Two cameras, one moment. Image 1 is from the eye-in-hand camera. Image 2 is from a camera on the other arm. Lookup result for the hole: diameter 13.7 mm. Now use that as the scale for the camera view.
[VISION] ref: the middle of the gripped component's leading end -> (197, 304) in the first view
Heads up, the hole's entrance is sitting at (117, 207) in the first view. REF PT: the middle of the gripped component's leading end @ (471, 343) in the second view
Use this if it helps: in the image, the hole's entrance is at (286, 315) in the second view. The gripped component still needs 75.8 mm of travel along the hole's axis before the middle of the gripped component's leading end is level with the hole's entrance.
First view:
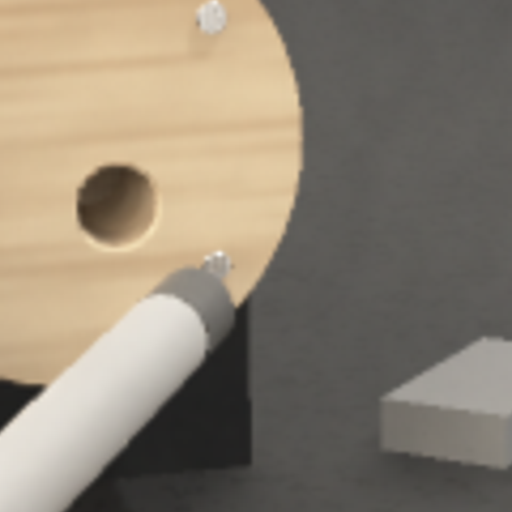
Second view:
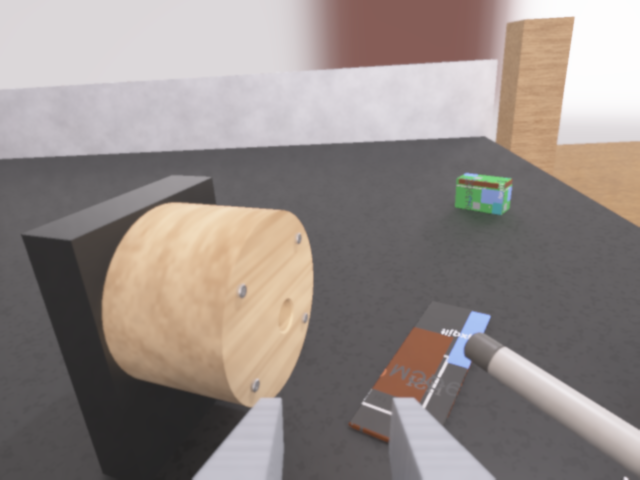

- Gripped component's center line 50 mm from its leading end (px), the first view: (34, 469)
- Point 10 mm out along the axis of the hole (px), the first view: (127, 219)
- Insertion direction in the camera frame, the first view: [-0.12, -0.41, 0.90]
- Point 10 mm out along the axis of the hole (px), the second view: (307, 319)
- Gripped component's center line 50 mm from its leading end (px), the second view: (617, 439)
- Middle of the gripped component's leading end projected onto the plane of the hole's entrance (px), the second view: (284, 313)
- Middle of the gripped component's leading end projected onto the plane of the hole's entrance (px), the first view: (109, 195)
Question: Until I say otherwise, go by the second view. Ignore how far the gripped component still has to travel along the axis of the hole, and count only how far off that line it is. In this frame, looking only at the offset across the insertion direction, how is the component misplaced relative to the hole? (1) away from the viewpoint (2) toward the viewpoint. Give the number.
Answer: 2
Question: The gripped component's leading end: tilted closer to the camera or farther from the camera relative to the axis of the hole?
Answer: Farther
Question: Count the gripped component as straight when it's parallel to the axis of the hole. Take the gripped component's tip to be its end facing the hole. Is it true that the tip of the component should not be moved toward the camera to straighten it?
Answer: No
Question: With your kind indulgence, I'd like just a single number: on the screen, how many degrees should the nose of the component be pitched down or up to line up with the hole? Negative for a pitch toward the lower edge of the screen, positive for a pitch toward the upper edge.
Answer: -24°
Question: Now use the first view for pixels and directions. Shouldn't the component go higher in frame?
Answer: No
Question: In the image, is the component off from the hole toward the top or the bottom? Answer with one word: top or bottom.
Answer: top
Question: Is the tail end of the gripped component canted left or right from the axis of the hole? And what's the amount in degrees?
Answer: Left, 32°
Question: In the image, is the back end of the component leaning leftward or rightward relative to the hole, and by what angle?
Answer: Leftward, 32°
